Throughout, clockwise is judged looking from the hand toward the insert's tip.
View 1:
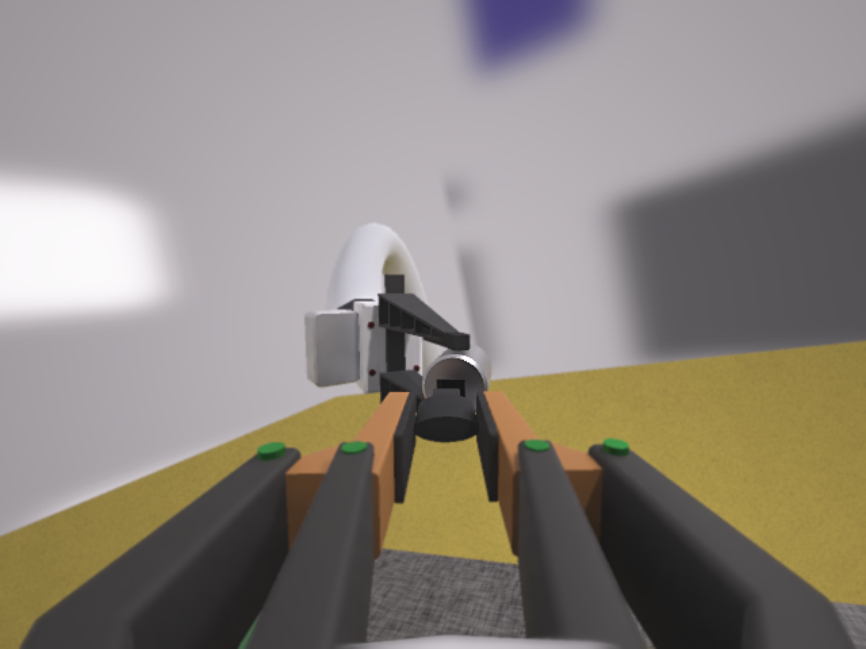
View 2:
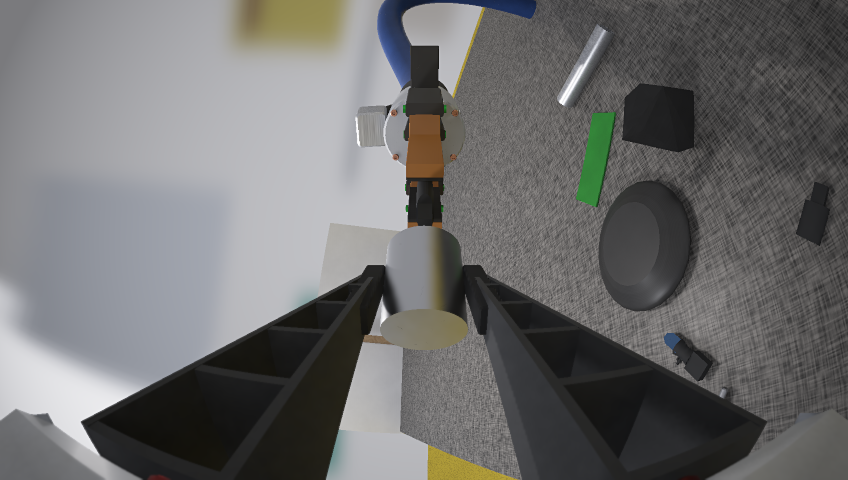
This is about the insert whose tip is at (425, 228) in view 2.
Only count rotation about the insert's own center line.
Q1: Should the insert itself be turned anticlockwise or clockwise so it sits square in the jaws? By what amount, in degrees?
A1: 0 degrees
